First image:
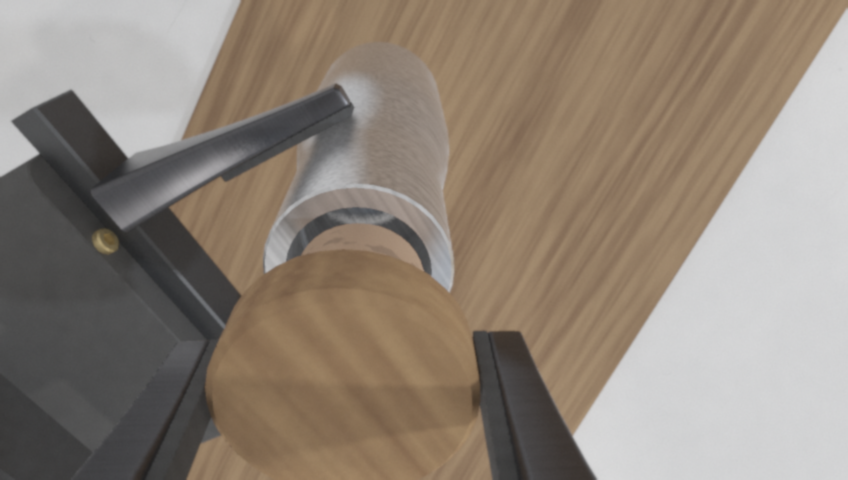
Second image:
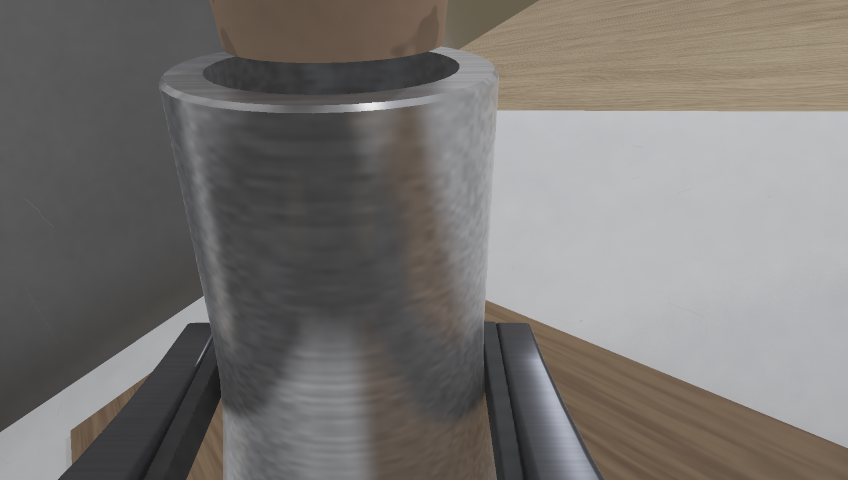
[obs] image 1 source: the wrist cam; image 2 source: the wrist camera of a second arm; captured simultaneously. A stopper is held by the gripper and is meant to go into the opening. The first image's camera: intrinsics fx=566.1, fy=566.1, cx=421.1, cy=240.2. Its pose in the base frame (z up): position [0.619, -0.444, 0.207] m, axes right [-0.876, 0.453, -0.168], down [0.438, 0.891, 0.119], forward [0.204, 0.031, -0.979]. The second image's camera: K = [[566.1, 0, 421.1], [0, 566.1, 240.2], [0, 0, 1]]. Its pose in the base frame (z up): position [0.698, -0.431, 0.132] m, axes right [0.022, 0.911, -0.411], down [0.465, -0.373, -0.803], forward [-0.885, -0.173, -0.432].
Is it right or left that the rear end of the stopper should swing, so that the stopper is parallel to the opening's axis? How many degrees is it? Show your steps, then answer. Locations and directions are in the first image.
Leading end at [360, 280]
20 mm back along its center line: [348, 372]
If it were straight, that would be at [349, 372]
The difference has a component of 1.1 px left
At about 8.71 px/mm, that's 1.1 / 8.71 = 0.1 mm
Its rear end leans asin(0.1 / 20) = 0° that way
=> 0 degrees
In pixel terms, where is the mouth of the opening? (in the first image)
[359, 273]
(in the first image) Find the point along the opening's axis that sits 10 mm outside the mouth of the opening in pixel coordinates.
[354, 312]
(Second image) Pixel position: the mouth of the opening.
[334, 65]
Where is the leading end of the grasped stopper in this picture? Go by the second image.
[335, 42]
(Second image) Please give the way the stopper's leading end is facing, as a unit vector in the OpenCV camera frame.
[0.01, 0.88, 0.47]
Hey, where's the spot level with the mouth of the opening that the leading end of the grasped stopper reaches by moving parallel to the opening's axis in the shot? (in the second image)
[337, 64]
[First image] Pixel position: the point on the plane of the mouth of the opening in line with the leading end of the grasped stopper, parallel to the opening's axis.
[361, 273]
